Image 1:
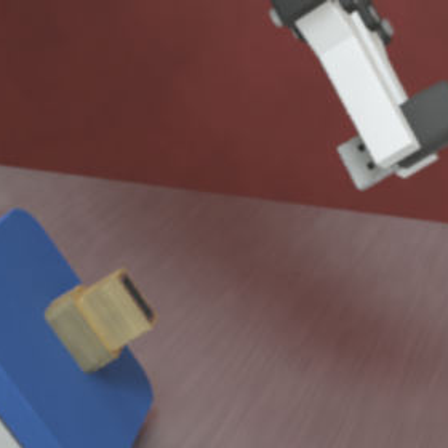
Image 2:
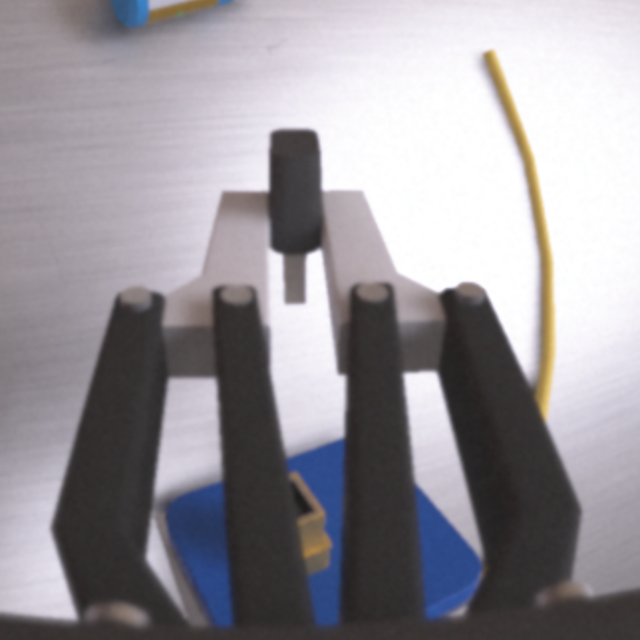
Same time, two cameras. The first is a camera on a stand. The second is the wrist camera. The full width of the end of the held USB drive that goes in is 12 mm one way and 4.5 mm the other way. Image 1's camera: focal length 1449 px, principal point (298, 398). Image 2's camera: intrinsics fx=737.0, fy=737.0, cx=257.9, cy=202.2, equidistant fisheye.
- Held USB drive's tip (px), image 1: (349, 169)
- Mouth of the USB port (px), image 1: (137, 297)
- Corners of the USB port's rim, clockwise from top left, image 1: (126, 275), (152, 313), (149, 319), (122, 281)
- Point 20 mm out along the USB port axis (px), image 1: (198, 261)
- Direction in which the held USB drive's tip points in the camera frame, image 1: [-0.84, 0.46, 0.29]
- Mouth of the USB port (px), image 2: (295, 498)
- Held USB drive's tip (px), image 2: (294, 288)
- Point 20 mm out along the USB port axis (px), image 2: (296, 446)
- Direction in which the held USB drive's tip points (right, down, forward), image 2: [0.02, 0.89, 0.46]
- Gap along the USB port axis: 67 mm
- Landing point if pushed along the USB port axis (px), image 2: (291, 499)
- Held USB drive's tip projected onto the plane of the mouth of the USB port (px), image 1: (138, 296)
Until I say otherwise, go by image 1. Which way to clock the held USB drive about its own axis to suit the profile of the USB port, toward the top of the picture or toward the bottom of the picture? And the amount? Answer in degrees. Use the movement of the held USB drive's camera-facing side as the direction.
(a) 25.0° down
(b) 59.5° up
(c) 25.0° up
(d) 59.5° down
a
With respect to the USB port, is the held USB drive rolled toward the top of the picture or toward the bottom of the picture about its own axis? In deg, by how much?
25.0° up
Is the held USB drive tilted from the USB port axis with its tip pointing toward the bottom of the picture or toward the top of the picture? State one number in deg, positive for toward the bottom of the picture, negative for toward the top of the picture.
0.0
